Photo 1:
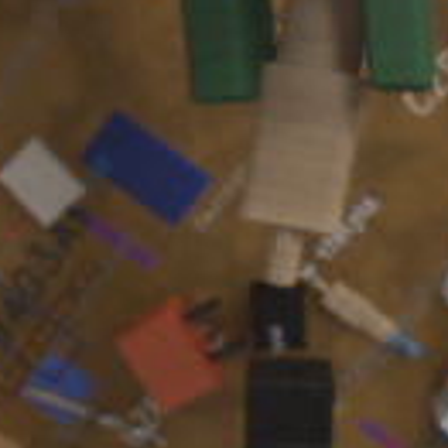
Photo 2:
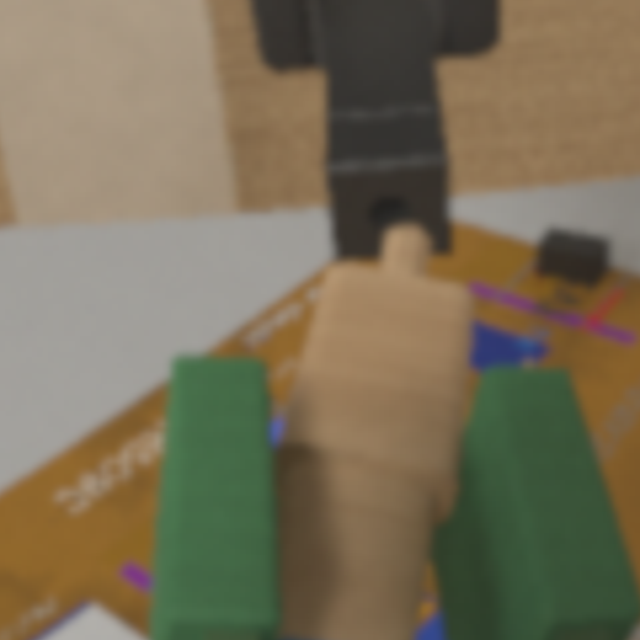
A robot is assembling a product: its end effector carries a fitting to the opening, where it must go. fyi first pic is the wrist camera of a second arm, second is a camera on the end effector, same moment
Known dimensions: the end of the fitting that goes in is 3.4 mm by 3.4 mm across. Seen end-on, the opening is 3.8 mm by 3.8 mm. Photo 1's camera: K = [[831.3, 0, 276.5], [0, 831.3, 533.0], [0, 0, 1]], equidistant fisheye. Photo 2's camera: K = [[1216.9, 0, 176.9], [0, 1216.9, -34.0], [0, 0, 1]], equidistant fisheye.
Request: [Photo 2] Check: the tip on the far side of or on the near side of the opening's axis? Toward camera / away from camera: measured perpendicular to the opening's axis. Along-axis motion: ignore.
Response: Near side

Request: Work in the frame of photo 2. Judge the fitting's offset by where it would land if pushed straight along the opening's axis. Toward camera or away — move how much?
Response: 6.3 mm away from the camera.

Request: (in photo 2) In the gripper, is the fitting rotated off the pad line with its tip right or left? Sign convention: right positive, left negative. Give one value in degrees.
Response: 14

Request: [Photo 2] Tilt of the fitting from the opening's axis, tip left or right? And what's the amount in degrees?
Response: 9° right

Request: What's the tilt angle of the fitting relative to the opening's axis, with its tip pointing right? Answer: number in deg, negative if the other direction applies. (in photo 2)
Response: 9
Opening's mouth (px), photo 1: [289, 369]
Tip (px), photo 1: [279, 282]
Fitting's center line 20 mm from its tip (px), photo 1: [308, 112]
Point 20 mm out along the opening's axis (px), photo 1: [292, 213]
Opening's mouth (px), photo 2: [390, 214]
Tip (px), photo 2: [407, 243]
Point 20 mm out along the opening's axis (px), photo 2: [397, 368]
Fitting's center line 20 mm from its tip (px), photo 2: [373, 429]
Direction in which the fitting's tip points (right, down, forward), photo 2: [0.26, -0.43, 0.87]
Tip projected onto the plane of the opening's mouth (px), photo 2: [401, 153]
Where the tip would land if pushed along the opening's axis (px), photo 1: [278, 384]
